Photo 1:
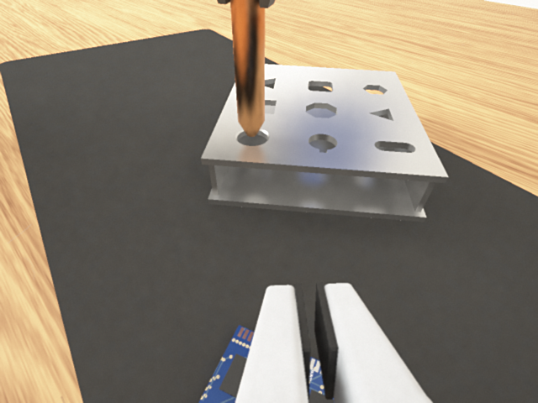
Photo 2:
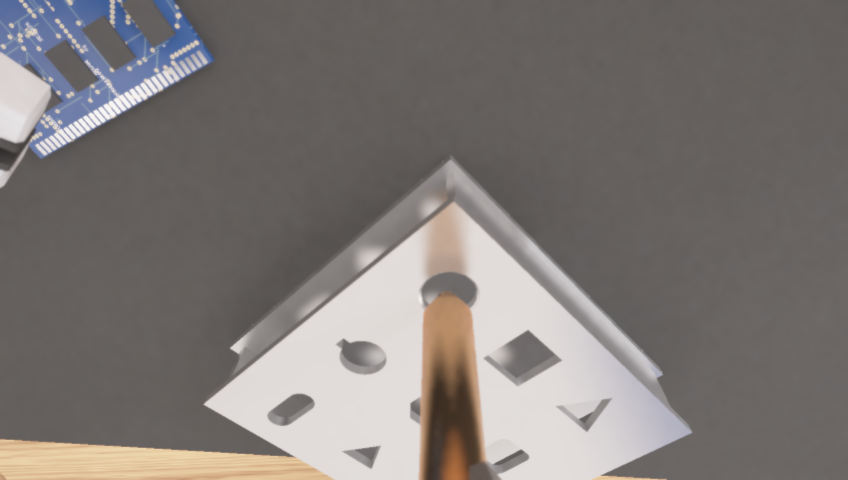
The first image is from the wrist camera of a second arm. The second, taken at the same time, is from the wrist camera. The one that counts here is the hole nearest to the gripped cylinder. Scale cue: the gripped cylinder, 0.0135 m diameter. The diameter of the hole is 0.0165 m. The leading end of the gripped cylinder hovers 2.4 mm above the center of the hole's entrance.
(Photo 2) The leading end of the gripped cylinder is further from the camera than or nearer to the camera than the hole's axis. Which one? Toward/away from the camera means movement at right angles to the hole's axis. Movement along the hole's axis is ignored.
Nearer

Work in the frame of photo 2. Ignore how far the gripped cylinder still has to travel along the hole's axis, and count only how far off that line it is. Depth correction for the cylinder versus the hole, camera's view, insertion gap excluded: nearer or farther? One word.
farther

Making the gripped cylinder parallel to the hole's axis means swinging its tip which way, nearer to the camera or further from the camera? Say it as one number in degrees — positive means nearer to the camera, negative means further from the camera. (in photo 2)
0

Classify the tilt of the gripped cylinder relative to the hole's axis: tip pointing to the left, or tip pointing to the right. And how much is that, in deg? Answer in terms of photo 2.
0 degrees
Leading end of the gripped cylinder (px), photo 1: (251, 133)
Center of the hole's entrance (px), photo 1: (252, 136)
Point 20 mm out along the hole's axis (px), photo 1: (251, 100)
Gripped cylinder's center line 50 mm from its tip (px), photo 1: (248, 26)
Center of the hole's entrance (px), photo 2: (449, 296)
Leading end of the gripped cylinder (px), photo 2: (446, 298)
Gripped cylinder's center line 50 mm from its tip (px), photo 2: (452, 455)
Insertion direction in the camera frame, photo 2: [0.01, -0.54, 0.84]
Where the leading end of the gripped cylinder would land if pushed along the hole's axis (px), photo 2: (446, 293)
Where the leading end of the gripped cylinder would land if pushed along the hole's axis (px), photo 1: (251, 137)

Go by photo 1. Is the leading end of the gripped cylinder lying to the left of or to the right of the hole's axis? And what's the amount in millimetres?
Left, 0.4 mm
